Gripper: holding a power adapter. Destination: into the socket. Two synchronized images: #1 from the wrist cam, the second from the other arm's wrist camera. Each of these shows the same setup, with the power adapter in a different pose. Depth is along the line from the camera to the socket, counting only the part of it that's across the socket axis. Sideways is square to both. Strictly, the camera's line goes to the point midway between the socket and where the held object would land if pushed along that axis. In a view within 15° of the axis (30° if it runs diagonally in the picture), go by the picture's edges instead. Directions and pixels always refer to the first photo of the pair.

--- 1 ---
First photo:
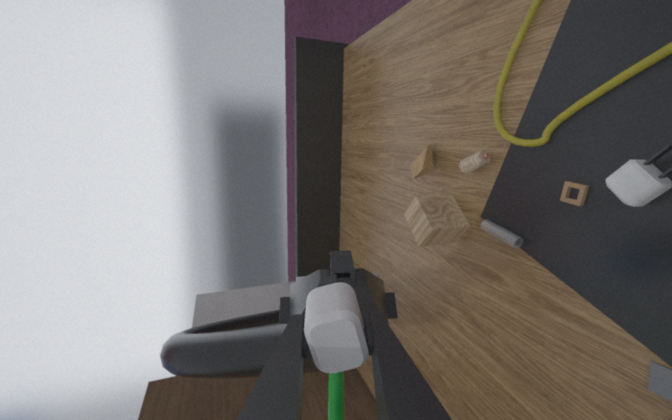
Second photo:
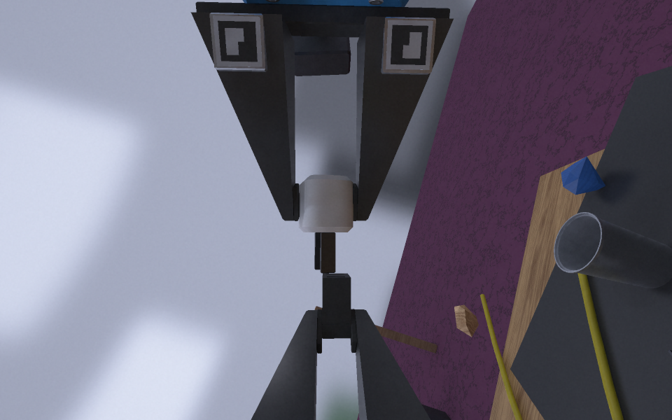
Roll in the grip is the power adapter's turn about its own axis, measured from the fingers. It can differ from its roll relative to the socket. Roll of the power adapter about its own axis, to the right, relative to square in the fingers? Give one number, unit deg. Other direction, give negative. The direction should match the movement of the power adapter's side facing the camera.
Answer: -14

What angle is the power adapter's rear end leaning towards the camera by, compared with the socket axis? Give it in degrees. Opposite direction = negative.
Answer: -2
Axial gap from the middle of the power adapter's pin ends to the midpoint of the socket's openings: 1.7 mm

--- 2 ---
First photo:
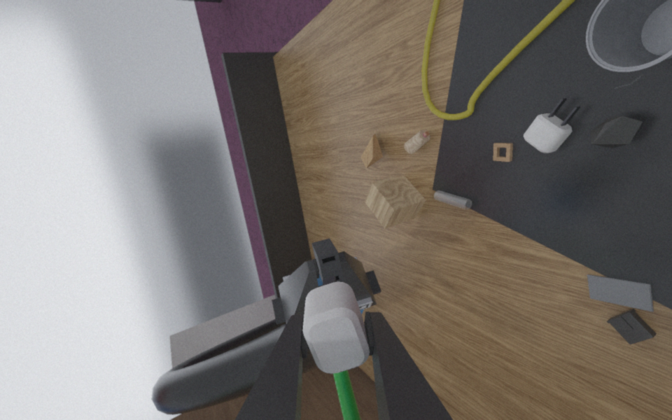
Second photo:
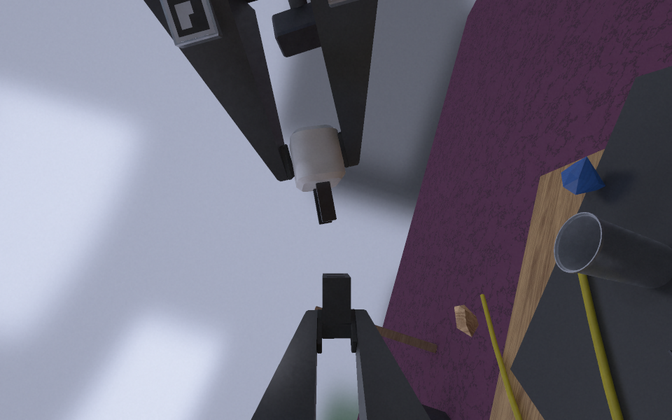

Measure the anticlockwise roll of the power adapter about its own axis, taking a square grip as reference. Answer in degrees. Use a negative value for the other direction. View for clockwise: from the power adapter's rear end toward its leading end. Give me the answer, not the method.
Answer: +18
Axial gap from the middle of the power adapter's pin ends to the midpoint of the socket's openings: 23.5 mm

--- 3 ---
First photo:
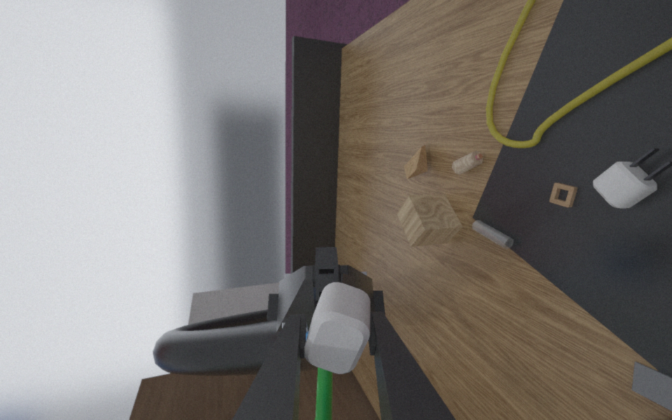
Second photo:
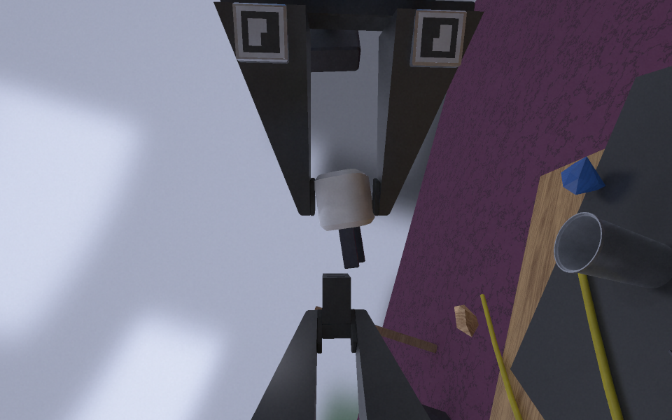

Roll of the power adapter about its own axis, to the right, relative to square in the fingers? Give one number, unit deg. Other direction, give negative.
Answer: +19

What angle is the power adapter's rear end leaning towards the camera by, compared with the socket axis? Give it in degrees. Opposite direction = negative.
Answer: -4
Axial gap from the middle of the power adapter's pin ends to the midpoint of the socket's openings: 4.3 mm

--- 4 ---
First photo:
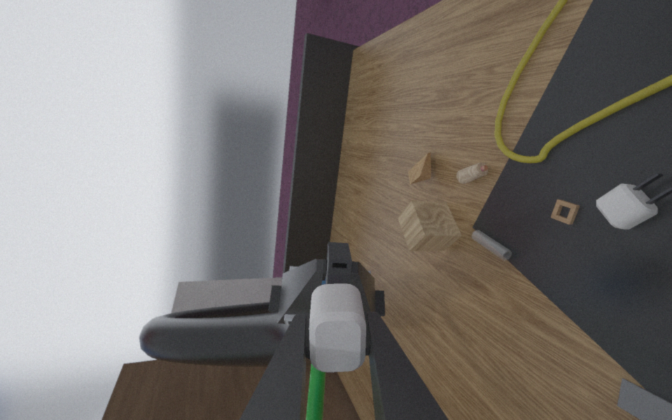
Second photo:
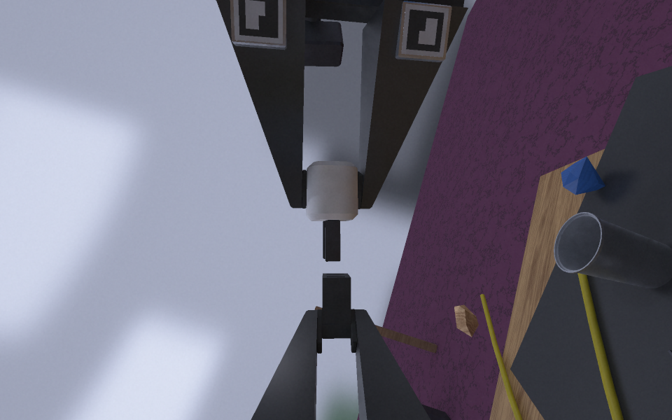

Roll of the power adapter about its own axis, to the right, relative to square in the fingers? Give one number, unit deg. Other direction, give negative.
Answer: 0

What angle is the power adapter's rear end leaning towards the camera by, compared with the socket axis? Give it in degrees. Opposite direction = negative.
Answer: -2
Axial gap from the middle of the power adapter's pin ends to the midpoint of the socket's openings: 6.8 mm

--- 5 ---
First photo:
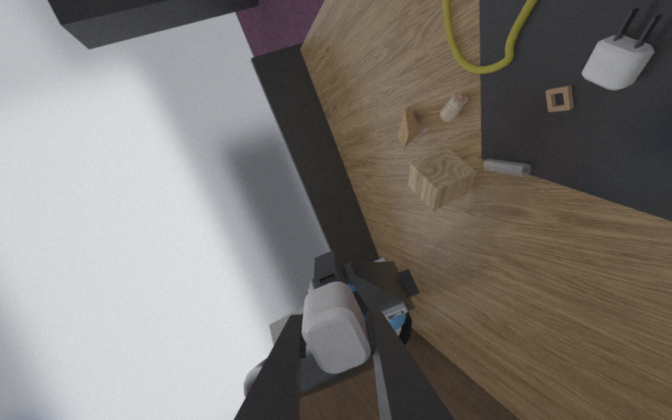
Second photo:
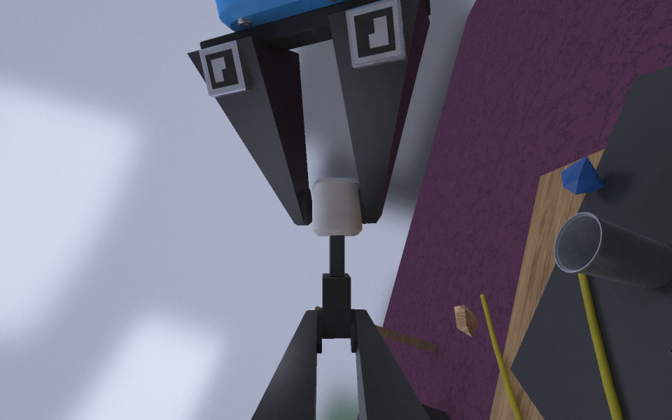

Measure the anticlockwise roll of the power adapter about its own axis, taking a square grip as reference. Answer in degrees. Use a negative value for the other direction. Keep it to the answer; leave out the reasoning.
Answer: +23

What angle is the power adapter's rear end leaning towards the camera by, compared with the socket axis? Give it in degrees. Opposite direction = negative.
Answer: 0
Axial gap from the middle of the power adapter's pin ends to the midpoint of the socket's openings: 0.2 mm

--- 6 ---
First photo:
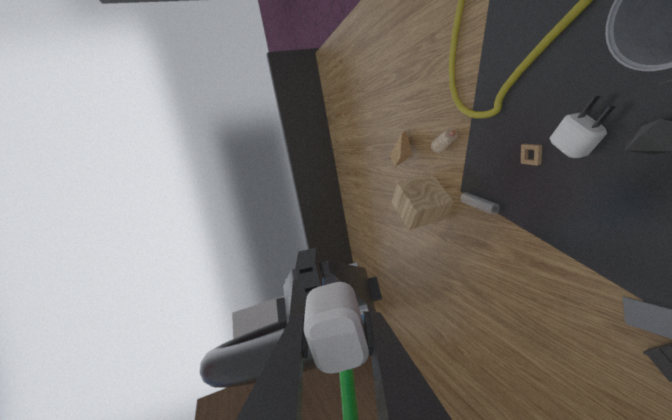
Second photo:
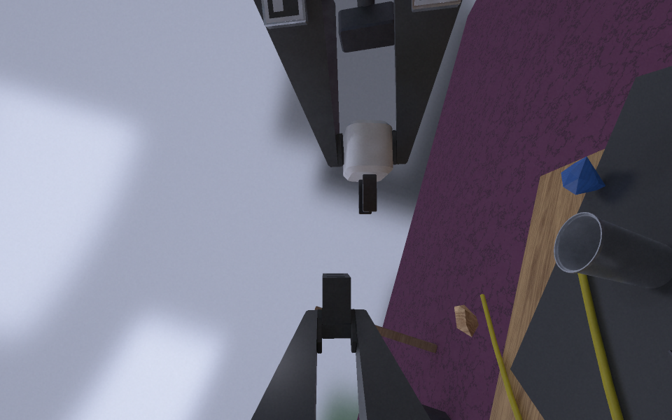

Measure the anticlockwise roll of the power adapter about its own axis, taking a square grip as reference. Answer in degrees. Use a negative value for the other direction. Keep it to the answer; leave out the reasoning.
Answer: +15

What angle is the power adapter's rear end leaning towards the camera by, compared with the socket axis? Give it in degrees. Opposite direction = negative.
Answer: 0
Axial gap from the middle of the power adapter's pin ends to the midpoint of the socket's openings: 28.4 mm
